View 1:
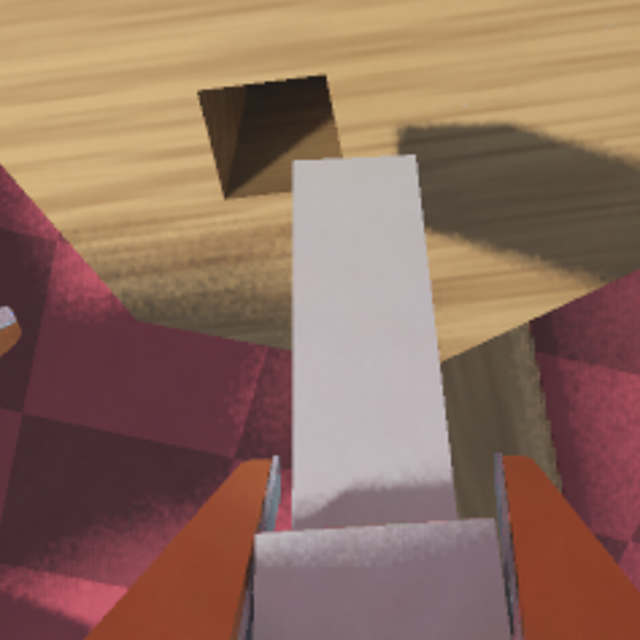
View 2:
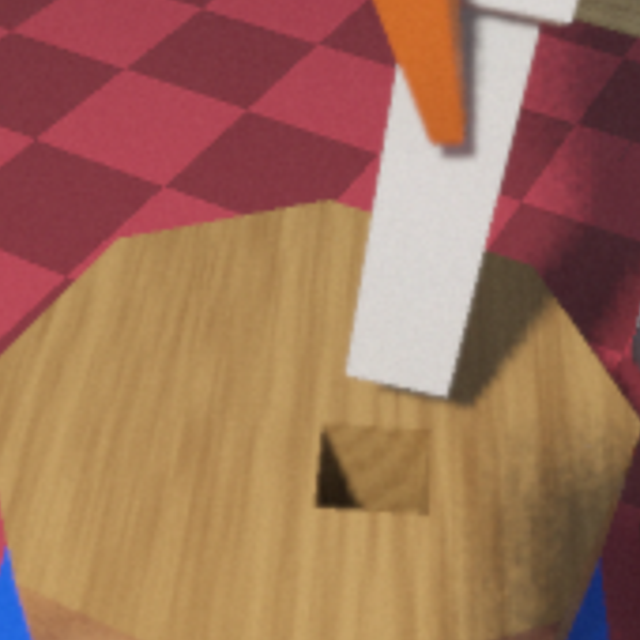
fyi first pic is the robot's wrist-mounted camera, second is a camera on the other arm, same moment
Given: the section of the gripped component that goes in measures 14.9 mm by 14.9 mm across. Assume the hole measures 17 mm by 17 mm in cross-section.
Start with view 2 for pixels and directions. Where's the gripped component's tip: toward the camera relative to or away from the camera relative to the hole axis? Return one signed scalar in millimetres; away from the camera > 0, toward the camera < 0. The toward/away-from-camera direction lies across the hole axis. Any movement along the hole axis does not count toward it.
+11.0
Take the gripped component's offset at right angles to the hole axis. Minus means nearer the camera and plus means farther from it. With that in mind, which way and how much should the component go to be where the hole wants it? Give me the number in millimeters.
-11.0 mm
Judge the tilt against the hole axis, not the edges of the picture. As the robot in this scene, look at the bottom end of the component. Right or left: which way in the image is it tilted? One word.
left
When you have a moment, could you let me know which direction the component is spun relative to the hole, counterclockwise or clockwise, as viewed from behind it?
Clockwise
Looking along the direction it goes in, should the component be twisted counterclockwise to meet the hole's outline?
Yes.
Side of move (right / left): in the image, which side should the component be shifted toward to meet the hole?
Left
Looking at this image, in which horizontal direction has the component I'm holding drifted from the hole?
To the right.
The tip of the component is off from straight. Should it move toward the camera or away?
away
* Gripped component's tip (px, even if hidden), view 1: [356, 201]
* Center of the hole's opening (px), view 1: [274, 138]
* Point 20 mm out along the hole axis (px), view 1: [260, 223]
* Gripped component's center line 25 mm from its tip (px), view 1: [363, 338]
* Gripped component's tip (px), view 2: [402, 358]
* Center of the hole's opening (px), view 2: [373, 467]
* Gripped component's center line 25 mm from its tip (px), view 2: [431, 220]
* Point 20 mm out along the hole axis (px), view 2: [381, 374]
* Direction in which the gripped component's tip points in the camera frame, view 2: [-0.12, 0.71, 0.69]
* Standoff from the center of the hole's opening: 12.7 mm
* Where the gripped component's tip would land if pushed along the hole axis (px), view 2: [396, 416]
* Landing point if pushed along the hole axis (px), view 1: [359, 148]
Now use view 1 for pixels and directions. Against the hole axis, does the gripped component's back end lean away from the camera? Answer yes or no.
Yes
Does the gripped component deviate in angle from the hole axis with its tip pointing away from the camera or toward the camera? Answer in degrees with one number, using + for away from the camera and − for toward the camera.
-3.7
